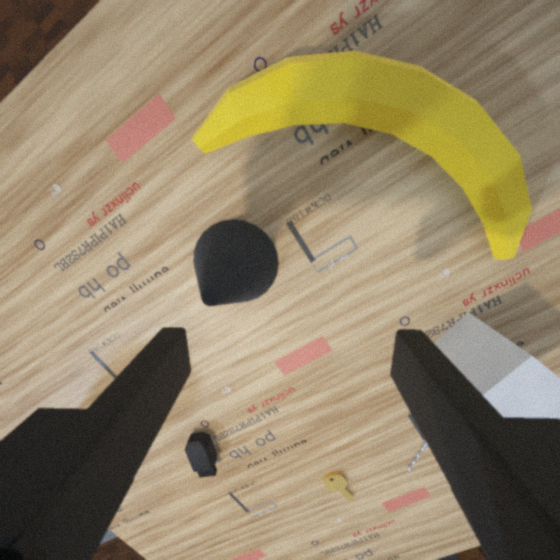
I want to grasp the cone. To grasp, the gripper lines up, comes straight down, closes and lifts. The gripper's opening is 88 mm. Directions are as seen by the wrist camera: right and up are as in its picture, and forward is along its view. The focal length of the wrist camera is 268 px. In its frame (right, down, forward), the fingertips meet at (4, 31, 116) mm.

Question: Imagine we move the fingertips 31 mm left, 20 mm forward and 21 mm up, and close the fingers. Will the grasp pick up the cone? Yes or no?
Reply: Yes

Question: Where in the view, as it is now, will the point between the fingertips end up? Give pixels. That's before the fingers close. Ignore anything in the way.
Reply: (226, 300)

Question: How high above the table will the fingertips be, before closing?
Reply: 51 mm
